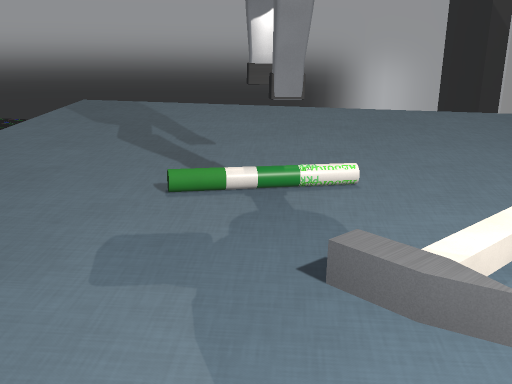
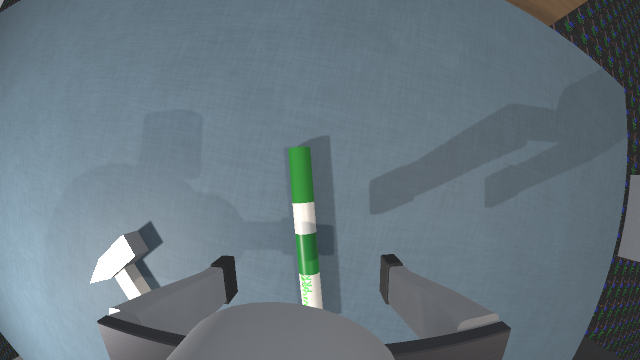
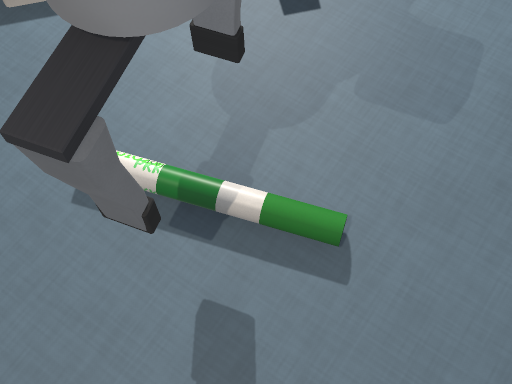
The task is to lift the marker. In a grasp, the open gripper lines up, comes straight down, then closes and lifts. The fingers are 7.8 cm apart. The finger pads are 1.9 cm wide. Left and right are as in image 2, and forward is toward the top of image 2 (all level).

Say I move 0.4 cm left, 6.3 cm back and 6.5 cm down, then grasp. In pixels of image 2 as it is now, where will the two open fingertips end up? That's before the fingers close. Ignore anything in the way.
(262, 315) and (355, 315)

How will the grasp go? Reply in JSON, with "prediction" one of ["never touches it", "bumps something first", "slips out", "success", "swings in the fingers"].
{"prediction": "success"}

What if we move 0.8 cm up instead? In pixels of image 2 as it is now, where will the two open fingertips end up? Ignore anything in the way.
(231, 279) and (382, 279)

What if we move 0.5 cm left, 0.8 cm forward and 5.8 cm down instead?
(252, 237) and (357, 236)
